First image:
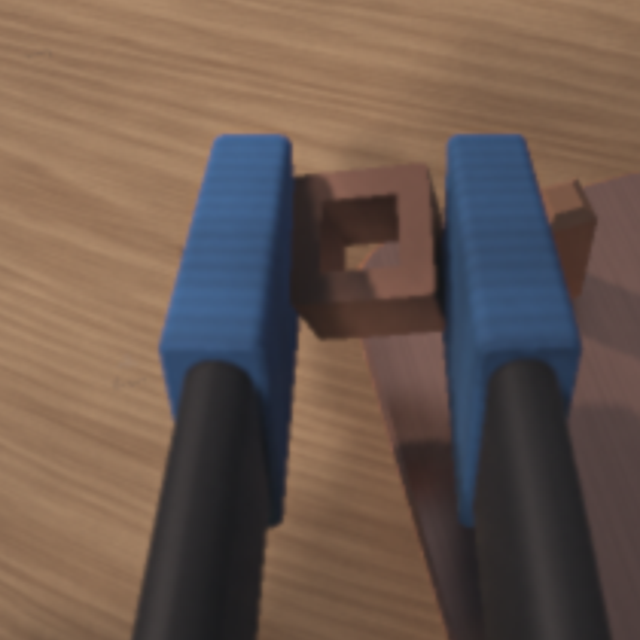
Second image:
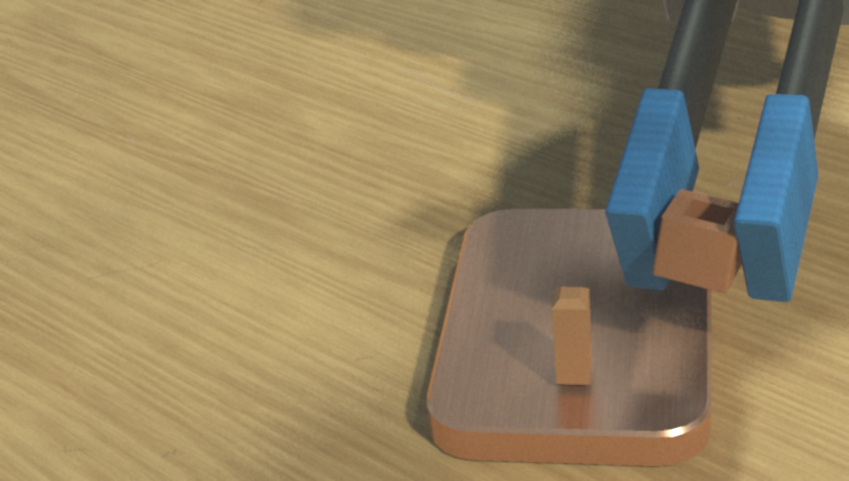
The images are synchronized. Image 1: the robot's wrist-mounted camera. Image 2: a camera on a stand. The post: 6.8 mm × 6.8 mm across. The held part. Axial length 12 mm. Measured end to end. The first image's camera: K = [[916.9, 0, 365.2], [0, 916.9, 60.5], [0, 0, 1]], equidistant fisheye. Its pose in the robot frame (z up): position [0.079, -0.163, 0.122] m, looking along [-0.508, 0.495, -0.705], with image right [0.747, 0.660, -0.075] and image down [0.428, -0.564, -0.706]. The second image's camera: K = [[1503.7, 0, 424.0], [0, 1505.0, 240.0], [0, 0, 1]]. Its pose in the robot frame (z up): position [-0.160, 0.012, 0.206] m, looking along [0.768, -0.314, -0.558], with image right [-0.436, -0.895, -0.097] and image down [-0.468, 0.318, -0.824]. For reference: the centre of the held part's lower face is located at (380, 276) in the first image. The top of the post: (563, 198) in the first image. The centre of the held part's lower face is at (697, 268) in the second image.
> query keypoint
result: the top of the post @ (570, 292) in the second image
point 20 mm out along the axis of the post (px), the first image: (579, 86)
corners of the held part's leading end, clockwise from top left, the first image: (318, 223), (441, 211), (448, 332), (317, 341)
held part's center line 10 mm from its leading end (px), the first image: (363, 241)
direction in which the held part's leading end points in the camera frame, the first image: [0.19, 0.56, 0.81]
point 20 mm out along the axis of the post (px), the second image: (565, 206)
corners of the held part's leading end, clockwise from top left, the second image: (670, 244), (743, 262), (726, 294), (651, 275)
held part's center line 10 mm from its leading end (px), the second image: (706, 223)
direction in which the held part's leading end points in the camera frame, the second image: [-0.08, 0.88, 0.46]
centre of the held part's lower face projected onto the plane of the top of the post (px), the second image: (697, 277)
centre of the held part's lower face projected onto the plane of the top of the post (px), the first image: (381, 285)
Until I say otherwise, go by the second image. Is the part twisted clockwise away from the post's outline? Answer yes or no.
Yes
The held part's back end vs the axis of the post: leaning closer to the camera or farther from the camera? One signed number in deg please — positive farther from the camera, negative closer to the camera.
+8
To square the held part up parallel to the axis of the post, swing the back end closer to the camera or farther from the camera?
closer
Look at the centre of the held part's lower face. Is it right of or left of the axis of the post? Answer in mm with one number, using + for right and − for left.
+25
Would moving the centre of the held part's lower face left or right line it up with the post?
left
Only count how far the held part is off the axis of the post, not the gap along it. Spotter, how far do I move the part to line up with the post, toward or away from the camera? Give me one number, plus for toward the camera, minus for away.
+4 mm
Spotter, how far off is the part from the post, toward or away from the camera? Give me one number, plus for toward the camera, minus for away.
-4 mm
